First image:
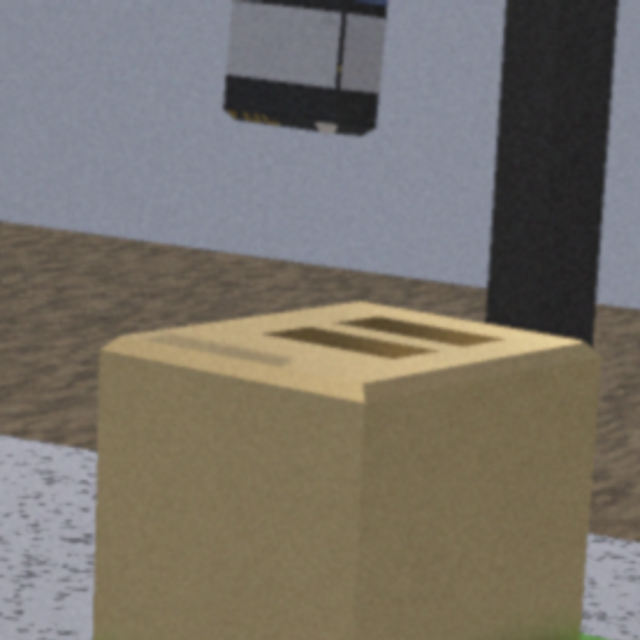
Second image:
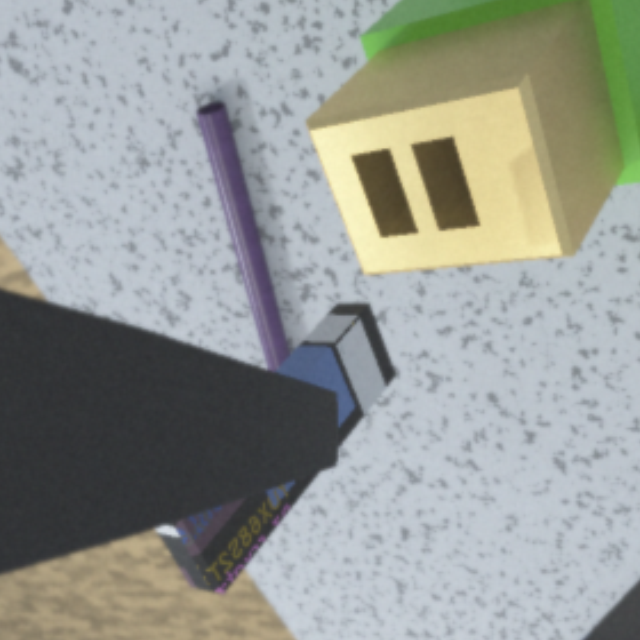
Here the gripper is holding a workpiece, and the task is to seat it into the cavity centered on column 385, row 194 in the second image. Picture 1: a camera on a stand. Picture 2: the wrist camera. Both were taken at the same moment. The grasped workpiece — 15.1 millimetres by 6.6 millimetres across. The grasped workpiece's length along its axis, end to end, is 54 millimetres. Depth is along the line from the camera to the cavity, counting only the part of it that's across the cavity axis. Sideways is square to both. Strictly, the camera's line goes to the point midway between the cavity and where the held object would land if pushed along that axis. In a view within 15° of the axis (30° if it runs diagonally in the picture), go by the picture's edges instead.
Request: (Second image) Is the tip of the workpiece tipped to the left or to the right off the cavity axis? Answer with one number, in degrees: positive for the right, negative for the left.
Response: 3

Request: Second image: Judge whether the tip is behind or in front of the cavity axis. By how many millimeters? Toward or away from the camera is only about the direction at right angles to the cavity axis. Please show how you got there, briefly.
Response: The second image: tip at (370, 335), cavity at (385, 194)
The first image: tip at (298, 128), cavity at (419, 331)
Let g be the gap along the axis, d the offset away from the second image's camera, and s the offset to the right in the second image
s ≈ 13.3 mm
In the second image it looks 19.3 mm out along the axis: 0.62 g + 0.78 d - 0.05 s = 19.3
In the first image it looks 20.3 mm out along the axis: 0.99 g + 0.16 d - 0.01 s = 20.3
Solving: g = 18.9 mm, d = 10.5 mm
Answer: Behind, 10.5 mm

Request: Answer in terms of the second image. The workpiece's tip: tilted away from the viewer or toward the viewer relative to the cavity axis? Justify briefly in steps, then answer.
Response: Tip at (370, 335)
50 mm back along its center line: (201, 536)
If it were straight, that would be at (220, 538)
The difference has a component of 11.1 px away from the viewer
At about 3.49 px/mm, that's 11.1 / 3.49 = 3.2 mm
Its tail end leans asin(3.2 / 50) = 4° that way, so its tip points toward the viewer
Answer: Toward
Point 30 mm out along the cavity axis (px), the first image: (436, 36)
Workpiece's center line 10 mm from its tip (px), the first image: (307, 31)
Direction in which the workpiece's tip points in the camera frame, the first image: [-0.12, 0.98, 0.18]
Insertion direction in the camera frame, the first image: [-0.08, 0.96, 0.25]
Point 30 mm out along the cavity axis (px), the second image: (305, 287)
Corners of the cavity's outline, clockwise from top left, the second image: (350, 155), (389, 147), (419, 233), (380, 238)
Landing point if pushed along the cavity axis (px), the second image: (413, 276)
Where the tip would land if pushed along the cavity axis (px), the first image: (290, 307)

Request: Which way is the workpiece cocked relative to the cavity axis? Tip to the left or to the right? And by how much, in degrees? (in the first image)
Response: Left, 2°

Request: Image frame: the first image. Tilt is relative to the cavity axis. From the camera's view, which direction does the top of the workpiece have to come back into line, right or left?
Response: Left
